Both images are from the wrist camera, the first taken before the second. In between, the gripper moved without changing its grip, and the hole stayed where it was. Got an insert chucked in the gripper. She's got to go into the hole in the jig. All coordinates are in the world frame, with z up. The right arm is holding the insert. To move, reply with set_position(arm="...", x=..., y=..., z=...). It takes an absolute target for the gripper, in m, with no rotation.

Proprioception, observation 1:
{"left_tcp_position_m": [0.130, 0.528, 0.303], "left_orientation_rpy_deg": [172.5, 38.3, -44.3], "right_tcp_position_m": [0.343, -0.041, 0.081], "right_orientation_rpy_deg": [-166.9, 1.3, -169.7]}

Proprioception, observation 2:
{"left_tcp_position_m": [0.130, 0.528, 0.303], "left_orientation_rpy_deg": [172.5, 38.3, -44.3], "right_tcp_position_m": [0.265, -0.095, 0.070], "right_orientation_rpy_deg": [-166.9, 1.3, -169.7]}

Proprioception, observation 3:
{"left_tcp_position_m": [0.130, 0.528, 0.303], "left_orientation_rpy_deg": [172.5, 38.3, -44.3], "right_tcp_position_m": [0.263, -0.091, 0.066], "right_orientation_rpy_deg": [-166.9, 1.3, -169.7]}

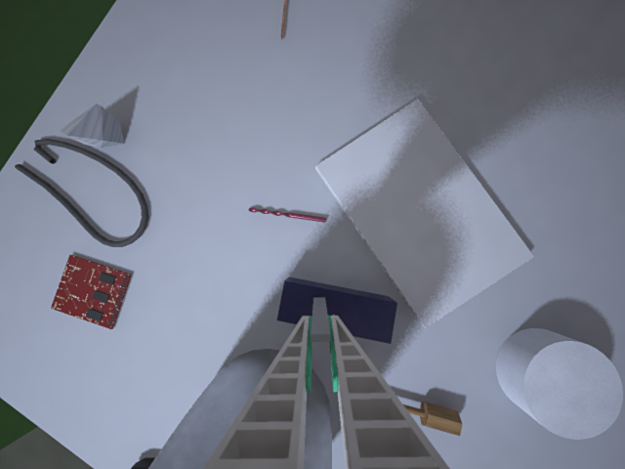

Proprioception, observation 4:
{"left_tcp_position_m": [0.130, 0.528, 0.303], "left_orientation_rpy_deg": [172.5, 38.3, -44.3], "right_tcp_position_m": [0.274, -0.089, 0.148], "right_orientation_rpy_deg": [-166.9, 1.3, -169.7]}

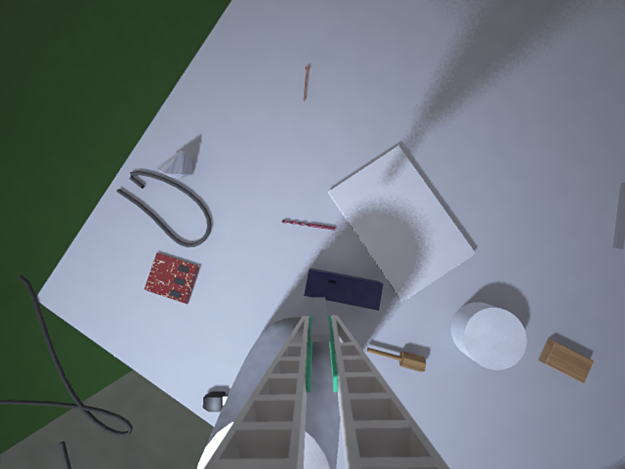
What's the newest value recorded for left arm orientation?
[172.5, 38.3, -44.3]
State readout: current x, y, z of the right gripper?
[0.274, -0.089, 0.148]
